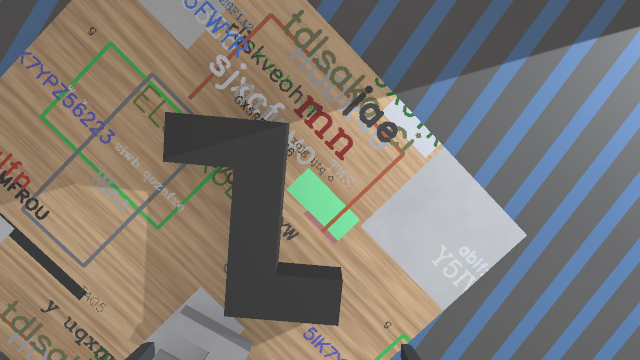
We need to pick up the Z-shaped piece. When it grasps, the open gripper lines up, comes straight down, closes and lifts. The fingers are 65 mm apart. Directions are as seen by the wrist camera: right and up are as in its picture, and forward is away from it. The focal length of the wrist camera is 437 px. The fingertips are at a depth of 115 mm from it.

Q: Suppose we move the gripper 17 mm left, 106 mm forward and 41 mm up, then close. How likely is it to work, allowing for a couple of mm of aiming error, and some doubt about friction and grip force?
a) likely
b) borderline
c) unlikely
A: b

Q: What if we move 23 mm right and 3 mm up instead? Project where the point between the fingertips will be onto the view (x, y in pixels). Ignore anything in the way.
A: (364, 336)

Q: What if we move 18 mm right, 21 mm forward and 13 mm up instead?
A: (343, 282)

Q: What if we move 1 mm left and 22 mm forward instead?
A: (282, 322)

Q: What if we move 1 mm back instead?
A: (276, 351)
